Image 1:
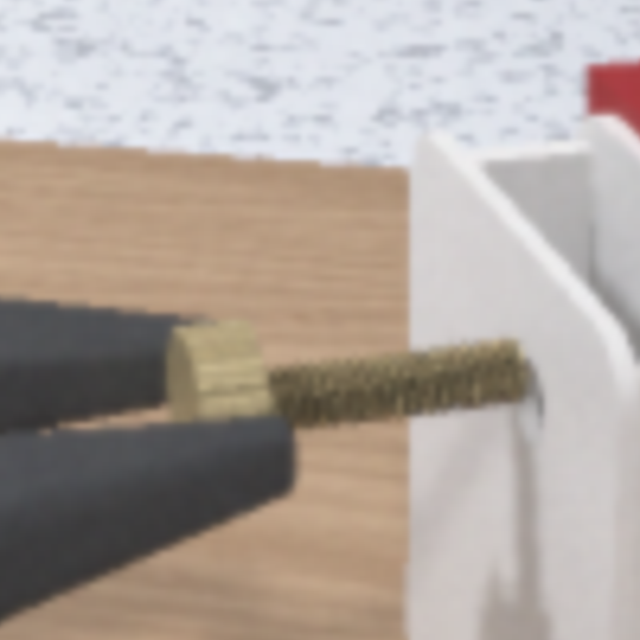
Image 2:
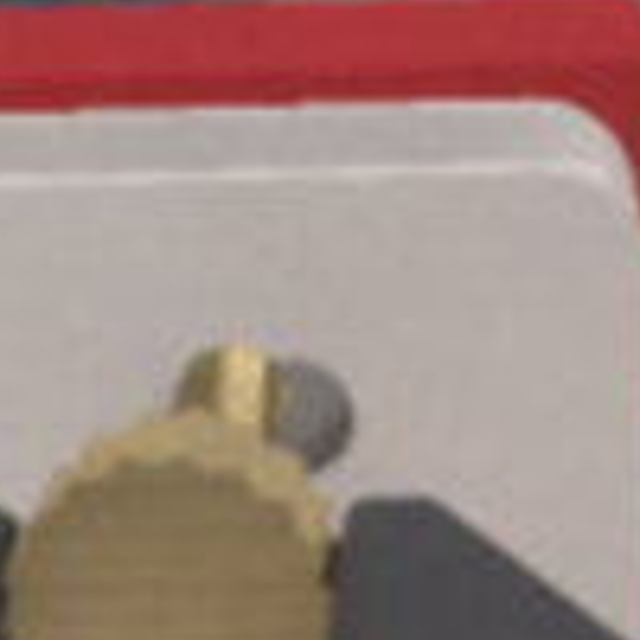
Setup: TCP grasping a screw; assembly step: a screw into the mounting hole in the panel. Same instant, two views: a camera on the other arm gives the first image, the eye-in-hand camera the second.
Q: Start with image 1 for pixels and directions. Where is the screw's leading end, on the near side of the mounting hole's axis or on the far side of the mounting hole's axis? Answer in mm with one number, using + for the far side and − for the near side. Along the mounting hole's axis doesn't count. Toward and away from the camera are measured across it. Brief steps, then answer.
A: Image 1: tip at x=517, y=370, mounting hole at x=530, y=403
Image 2: tip at x=231, y=393, mounting hole at x=287, y=422
Let g be the gap along the axis, d the offset away from image 1's camera, and s the offset downward in image 1
s ≈ -2.9 mm
In image 1 it looks 0.7 mm out along the axis: 0.95 g + 0.31 d = 0.7
In image 2 it looks -3.3 mm across the axis (right is positive): -0.76 d + 0.65 s = -3.3
Solving: g = 0.1 mm, d = 1.9 mm
Final answer: 1.9

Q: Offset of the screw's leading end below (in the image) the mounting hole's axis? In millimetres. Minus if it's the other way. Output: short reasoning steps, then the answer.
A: Tip at x=517, y=370, mounting hole at x=530, y=403
Gap along the axis ≈ 0.1 mm
Pushed straight in, it lands at x=519, y=369
Its miss has a component of 34.6 px toward the top of the picture
Scale that way ≈ 11.73 px/mm
Offset = 34.6 / 11.73 = 2.9 mm
Final answer: -2.9

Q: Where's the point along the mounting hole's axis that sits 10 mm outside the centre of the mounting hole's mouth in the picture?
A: x=417, y=418

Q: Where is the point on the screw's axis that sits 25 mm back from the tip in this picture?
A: x=233, y=406

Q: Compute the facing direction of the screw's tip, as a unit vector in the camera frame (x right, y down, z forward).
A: [0.96, -0.12, 0.27]

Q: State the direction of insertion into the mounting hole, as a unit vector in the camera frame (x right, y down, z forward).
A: [0.96, -0.12, 0.27]

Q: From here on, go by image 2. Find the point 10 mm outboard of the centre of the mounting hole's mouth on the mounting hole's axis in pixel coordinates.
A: x=274, y=489

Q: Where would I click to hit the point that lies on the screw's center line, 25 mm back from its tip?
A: x=179, y=577

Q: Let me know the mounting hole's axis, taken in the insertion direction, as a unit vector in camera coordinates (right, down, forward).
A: [0.02, -0.16, 0.99]

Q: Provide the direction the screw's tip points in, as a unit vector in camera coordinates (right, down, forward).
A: [0.02, -0.16, 0.99]

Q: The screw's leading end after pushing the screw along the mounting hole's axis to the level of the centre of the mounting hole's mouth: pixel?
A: x=232, y=392
